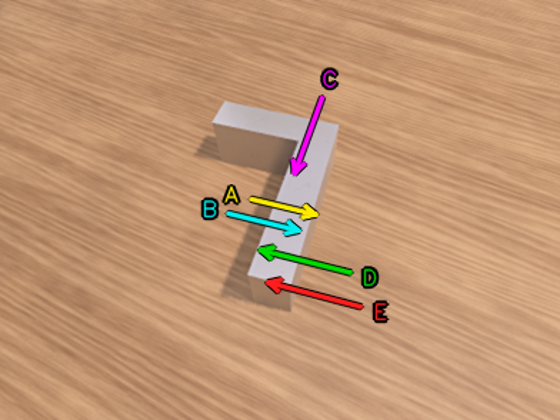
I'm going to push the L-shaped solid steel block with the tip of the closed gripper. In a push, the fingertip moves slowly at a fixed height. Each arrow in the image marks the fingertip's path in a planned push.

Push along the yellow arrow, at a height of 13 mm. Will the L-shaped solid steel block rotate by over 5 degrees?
Yes
